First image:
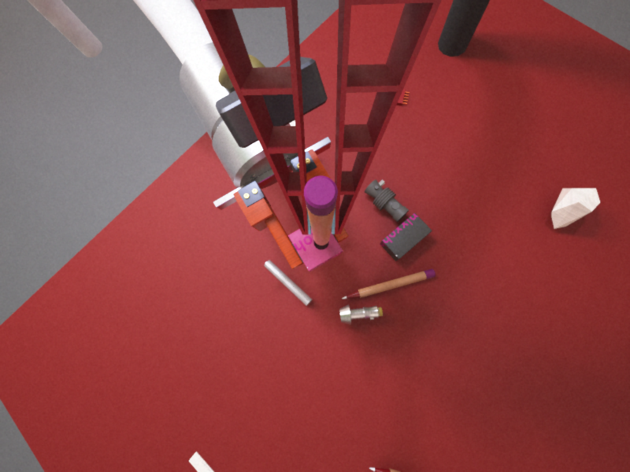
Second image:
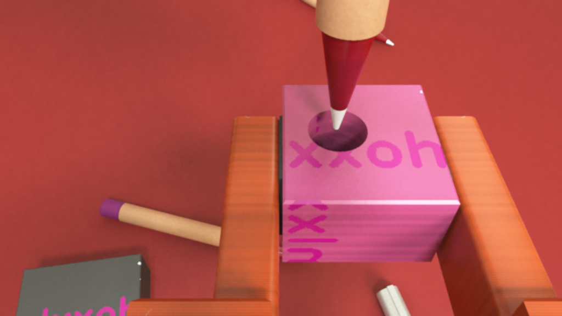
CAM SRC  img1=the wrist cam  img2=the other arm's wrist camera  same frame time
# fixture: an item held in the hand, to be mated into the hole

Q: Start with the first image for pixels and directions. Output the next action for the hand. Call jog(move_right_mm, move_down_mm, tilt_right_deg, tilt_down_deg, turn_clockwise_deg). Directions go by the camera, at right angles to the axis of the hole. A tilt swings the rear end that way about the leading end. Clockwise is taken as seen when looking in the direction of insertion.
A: jog(-0.4, 0.2, 0, 0, 0)
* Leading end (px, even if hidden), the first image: (321, 241)
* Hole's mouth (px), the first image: (321, 242)
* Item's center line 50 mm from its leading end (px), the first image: (321, 232)
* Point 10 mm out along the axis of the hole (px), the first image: (321, 240)
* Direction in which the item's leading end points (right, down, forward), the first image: [0.02, 0.11, 0.99]
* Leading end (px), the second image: (336, 127)
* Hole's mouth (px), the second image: (337, 129)
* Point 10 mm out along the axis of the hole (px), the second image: (342, 94)
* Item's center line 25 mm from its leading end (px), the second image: (349, 24)
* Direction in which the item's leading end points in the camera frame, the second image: [0.00, 0.67, 0.74]
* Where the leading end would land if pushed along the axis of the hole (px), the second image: (335, 129)
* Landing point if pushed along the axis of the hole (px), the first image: (321, 242)
